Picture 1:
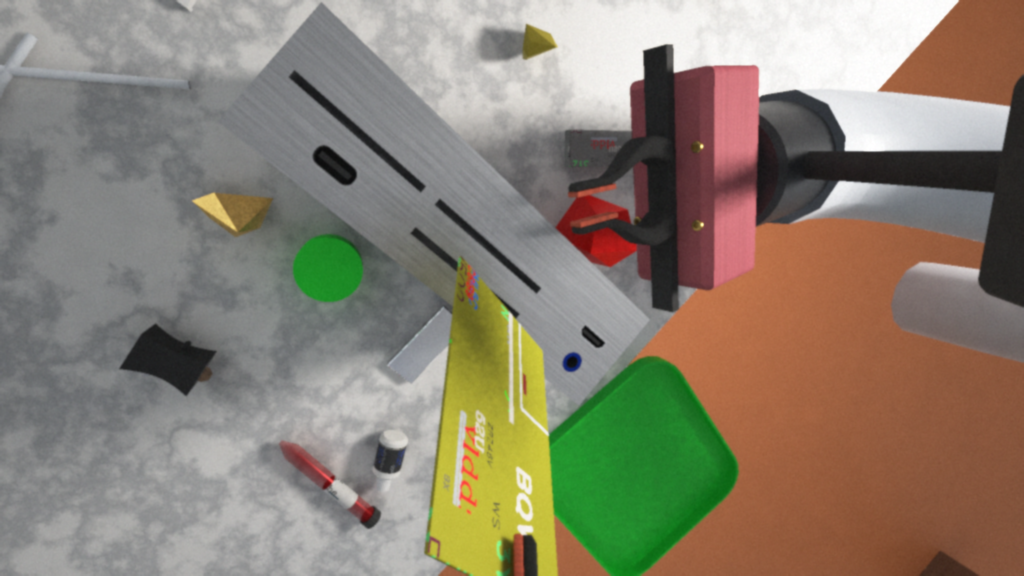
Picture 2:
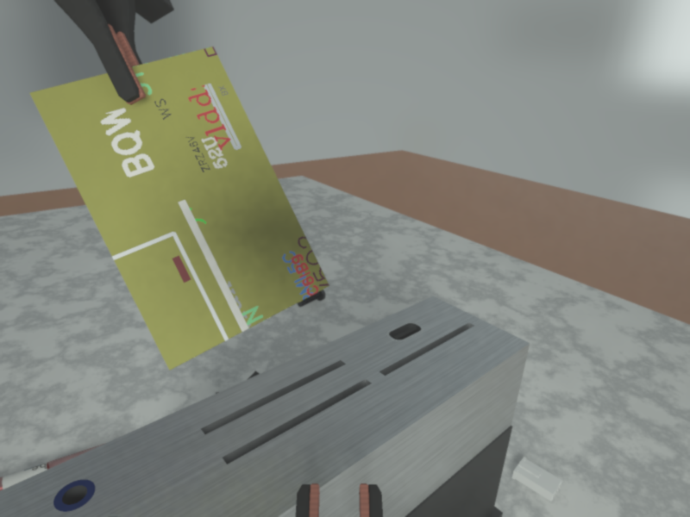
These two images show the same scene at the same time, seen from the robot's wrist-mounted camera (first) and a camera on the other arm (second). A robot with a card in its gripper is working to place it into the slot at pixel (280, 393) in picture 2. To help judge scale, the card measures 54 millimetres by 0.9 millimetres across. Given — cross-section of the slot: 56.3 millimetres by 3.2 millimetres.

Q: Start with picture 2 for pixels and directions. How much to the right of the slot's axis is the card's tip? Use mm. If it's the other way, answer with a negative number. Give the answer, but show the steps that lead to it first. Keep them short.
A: Tip at [255, 325], slot at [280, 393]
Gap along the axis ≈ 30.4 mm
Pushed straight in, it lands at [259, 403]
Its miss has a component of 21.8 px to the left
Scale that way ≈ 3.01 px/mm
Offset = 21.8 / 3.01 = 7.2 mm
Answer: -7.2
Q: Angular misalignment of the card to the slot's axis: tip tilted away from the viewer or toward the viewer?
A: Toward
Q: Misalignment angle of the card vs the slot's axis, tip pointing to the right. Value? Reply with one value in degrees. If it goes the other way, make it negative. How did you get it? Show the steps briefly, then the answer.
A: Tip at [255, 325]
50 mm back along its center line: [182, 177]
If it were straight, that would be at [247, 162]
The difference has a component of 73.2 px to the left
At about 3.66 px/mm, that's 73.2 / 3.66 = 20.0 mm
Its tail end leans asin(20.0 / 50) = 24° that way, so its tip points to the right
Answer: 24
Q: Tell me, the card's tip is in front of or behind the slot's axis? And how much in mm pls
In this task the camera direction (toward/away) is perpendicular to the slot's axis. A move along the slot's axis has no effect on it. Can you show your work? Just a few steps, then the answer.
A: Picture 2: tip at [255, 325], slot at [280, 393]
Picture 1: tip at [504, 307], slot at [468, 275]
Let g be the gap along the axis, d the offset away from picture 2's camera, and s the offset to the right in picture 2
s ≈ -7.2 mm
In picture 2 it looks 20.4 mm out along the axis: 0.77 g + 0.64 d + 0.02 s = 20.4
In picture 1 it looks -0.3 mm across the axis (down is positive): 0.88 d - 0.47 s = -0.3
Solving: g = 30.2 mm, d = -4.2 mm
Answer: In front, 4.2 mm
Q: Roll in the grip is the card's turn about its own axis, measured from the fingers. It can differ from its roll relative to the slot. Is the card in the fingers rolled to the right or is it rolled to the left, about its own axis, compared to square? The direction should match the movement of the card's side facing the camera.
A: Right
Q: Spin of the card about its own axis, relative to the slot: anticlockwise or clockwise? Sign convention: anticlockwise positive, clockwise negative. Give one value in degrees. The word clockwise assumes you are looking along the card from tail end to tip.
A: -12
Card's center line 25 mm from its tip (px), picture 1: [504, 365]
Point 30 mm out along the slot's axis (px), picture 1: [487, 292]
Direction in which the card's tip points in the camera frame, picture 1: [-0.01, -0.68, 0.73]
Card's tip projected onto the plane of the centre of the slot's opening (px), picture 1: [483, 288]
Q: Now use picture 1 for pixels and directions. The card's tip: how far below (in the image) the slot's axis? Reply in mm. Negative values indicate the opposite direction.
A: 5.7
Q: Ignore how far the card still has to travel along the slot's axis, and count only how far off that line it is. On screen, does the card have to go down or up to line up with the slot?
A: Up
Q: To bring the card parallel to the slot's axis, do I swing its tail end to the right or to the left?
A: Right
